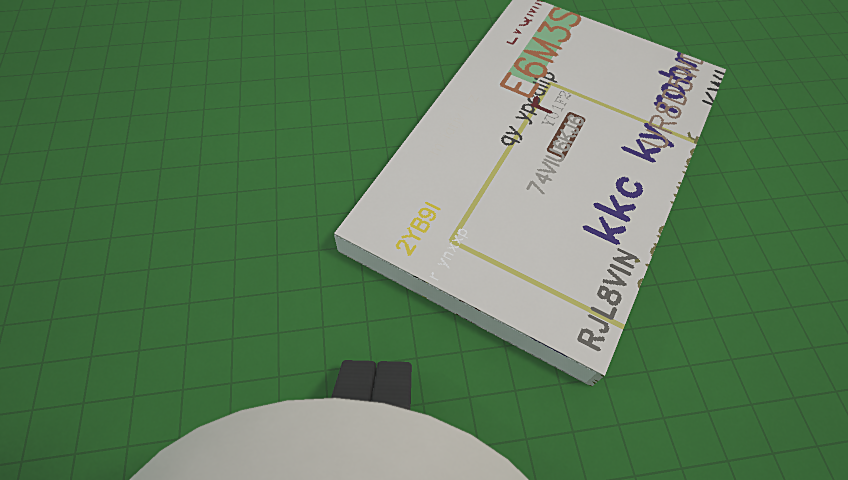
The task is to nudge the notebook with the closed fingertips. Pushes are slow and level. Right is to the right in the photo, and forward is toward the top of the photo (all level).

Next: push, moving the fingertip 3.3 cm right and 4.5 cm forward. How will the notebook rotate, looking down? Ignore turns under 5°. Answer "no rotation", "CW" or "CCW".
no rotation
